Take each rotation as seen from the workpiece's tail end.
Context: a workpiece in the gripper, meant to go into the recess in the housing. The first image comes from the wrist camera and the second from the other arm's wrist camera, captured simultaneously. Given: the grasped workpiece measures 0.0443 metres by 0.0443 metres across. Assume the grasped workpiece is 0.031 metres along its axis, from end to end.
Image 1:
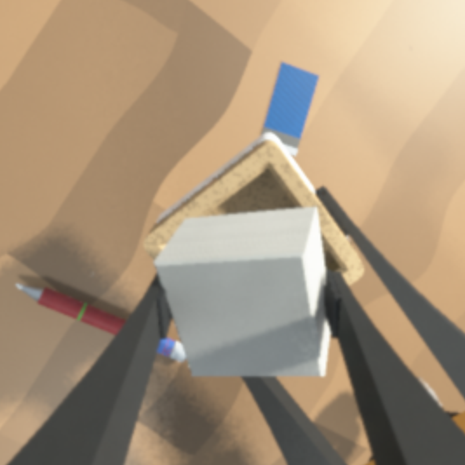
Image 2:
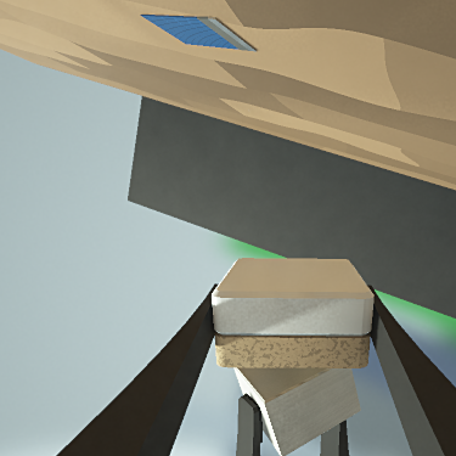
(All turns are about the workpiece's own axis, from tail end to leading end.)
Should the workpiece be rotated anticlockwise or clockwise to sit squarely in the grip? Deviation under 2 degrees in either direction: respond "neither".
clockwise
